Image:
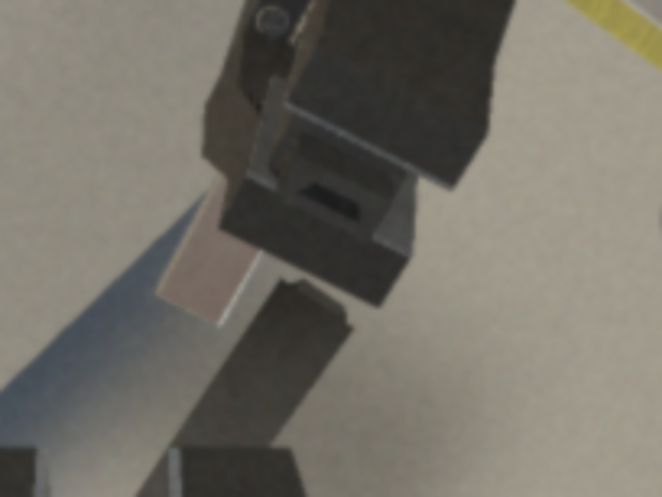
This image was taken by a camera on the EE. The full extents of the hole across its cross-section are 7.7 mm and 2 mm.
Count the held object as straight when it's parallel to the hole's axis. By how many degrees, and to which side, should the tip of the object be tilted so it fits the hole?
10.8° to the left
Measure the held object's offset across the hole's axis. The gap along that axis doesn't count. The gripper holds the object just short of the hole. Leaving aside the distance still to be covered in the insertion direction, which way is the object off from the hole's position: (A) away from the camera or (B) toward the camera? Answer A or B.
B
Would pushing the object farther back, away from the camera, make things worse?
No
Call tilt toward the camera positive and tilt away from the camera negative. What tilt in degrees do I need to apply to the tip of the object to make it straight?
+4.1°
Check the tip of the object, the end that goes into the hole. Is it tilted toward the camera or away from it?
Away from it
